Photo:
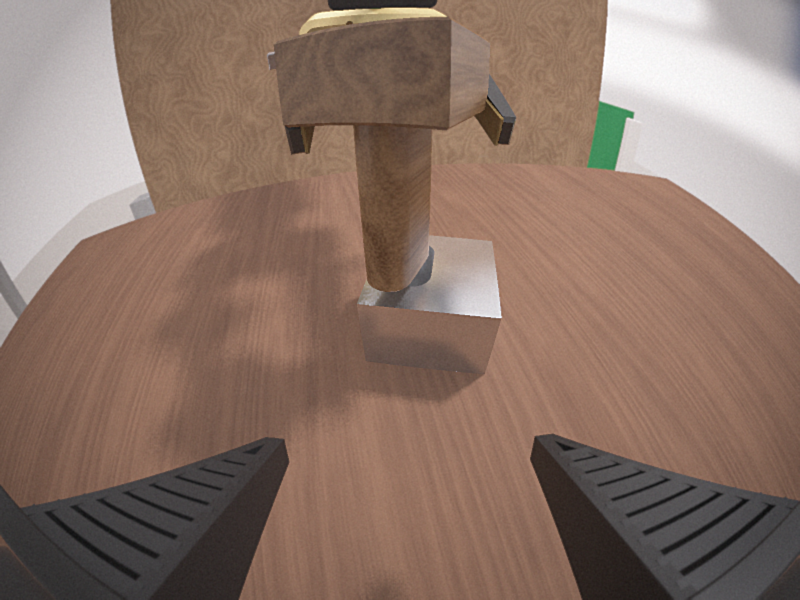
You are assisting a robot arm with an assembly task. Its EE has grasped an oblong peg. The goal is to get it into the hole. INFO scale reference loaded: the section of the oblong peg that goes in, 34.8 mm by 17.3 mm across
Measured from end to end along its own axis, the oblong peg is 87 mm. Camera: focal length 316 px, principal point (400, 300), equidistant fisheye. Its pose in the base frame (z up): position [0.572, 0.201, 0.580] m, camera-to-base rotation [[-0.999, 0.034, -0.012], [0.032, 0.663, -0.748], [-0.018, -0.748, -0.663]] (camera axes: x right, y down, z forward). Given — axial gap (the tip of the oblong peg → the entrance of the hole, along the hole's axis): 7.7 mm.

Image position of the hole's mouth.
(413, 262)

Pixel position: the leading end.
(399, 266)

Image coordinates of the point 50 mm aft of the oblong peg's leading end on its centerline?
(396, 142)

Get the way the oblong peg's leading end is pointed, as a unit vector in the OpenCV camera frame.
[0.02, 0.75, 0.66]

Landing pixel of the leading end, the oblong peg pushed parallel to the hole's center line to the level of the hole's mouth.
(399, 281)

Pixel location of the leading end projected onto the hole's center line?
(413, 247)

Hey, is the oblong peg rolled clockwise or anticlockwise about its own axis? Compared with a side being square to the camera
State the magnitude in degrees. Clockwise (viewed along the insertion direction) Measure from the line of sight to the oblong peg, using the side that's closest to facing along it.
Clockwise, 25°

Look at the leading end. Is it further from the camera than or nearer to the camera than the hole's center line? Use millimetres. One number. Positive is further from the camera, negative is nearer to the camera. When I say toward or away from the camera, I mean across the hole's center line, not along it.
-14

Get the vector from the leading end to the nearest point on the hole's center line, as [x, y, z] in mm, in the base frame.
[-6.7, -13.9, 0.0]

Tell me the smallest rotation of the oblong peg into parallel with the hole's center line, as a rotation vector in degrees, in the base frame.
[0, 0, 0]

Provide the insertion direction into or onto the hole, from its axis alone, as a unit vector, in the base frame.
[0.00, 0.00, -1.00]

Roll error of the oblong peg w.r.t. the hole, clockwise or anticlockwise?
Clockwise

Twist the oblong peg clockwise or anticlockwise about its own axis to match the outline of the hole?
Anticlockwise

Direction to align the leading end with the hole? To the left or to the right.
Right

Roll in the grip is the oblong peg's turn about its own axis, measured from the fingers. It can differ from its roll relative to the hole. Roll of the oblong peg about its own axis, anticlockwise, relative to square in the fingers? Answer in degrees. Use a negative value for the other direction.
-31

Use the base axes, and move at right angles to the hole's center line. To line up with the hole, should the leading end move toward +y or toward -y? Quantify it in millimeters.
-y, 14 mm
